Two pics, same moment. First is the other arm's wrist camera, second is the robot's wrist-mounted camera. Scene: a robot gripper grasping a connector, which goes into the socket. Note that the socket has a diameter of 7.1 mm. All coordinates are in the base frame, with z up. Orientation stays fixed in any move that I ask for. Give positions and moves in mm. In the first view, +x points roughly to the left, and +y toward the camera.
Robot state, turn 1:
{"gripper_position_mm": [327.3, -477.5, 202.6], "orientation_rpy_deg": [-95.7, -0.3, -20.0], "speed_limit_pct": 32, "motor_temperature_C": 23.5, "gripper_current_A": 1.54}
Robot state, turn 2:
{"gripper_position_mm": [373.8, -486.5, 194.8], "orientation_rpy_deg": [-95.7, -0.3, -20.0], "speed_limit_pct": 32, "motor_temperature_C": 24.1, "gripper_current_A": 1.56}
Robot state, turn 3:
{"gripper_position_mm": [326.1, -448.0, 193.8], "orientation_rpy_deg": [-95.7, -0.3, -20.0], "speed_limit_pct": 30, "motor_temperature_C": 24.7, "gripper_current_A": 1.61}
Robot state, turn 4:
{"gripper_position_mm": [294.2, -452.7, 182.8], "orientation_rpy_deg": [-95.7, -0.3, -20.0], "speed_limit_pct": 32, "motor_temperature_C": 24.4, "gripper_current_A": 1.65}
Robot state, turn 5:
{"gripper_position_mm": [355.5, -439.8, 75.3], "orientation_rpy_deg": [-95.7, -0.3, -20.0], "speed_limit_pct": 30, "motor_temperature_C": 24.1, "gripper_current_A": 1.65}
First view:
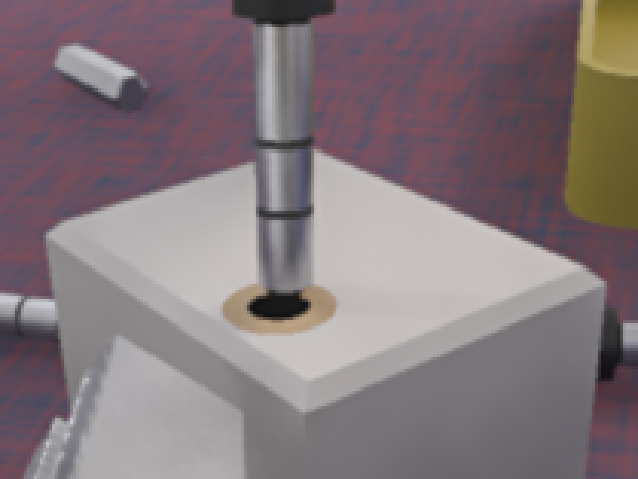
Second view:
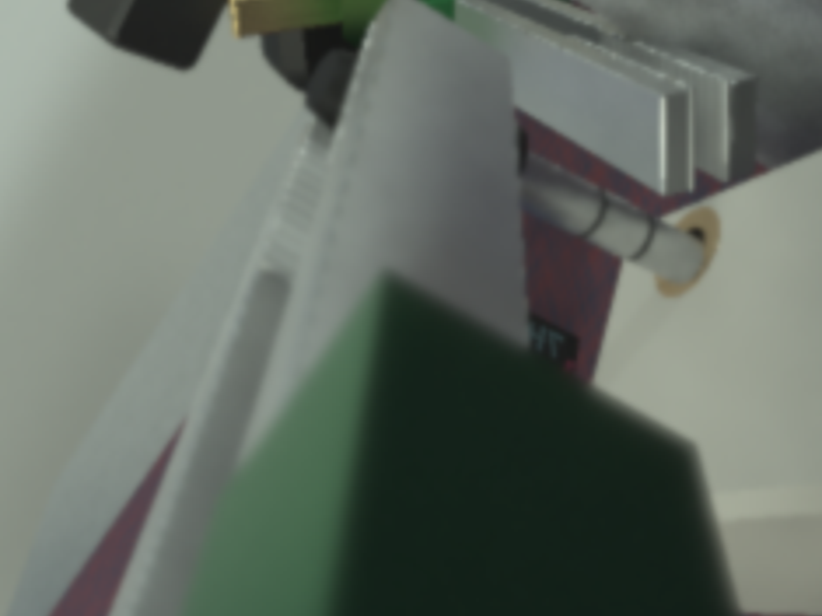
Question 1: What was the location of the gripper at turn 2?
[373.8, -486.5, 194.8]
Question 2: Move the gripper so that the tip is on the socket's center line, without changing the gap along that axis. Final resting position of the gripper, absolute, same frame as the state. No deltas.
[356.5, -436.7, 75.3]
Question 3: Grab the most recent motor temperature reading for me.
24.1 C
